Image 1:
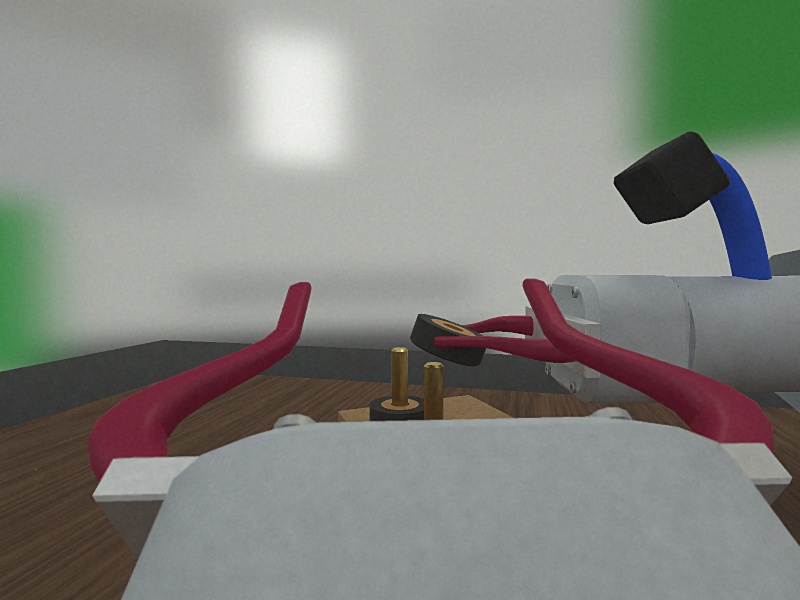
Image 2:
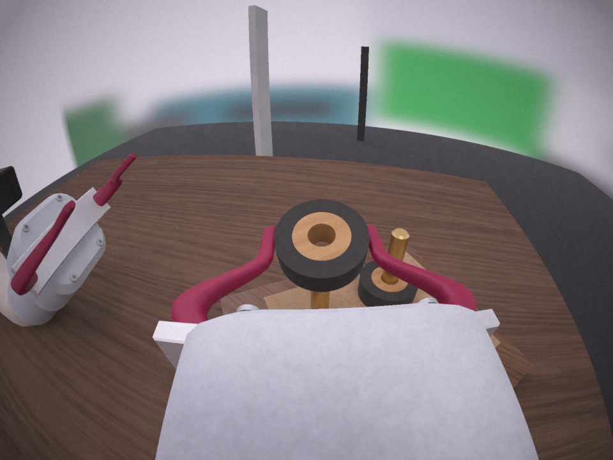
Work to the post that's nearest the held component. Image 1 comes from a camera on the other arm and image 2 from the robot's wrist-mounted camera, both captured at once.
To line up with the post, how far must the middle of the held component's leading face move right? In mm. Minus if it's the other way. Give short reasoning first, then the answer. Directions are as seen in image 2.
Bottom at (321, 252), post at (321, 255)
Gap along the axis ≈ 5.9 mm
Pushed straight on, it lands at (321, 263)
Its miss has a component of 0.3 px right
Scale that way ≈ 2.37 px/mm
Offset = 0.3 / 2.37 = 0.1 mm
Answer: -0.1

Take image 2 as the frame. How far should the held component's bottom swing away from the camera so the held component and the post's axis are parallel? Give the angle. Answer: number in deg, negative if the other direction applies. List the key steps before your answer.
If it were straight, the held component would be seen about 51° from end-on
It's seen about 32° from end-on
Its upper end leans 51 - 32 = 19° towards the camera, so its bottom points away from the camera
Answer: -19

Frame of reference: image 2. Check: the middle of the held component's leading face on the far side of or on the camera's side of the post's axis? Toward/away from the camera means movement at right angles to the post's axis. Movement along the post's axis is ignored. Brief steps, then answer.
Image 2: bottom at (321, 252), post at (321, 255)
Image 1: bottom at (444, 351), post at (433, 363)
Let g be the gap along the axis, d the offset away from image 2's camera, and s the offset to the right in image 2
s ≈ 0.1 mm
In image 2 it looks 1.4 mm out along the axis: 0.77 g + 0.63 d = 1.4
In image 1 it looks 5.1 mm across the axis (right is positive): -1.0 d + 0.03 s = 5.1
Solving: g = 6.0 mm, d = -5.1 mm
Answer: Camera's side

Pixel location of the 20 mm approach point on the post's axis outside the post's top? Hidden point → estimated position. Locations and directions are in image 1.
(433, 321)

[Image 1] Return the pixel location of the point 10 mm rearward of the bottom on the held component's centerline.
(451, 331)

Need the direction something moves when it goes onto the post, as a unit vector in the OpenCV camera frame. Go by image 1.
[0.01, 1.00, 0.07]

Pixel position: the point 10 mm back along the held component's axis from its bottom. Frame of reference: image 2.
(321, 238)

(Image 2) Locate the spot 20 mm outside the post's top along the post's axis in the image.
(322, 215)

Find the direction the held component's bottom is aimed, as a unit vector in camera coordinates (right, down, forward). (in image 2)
[0.05, 0.57, 0.82]

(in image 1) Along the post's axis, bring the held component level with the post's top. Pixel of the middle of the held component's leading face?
(444, 363)

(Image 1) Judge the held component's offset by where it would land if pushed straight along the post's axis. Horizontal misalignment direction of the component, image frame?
right

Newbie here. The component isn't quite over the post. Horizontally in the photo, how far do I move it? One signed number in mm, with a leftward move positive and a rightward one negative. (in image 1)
+5.1 mm
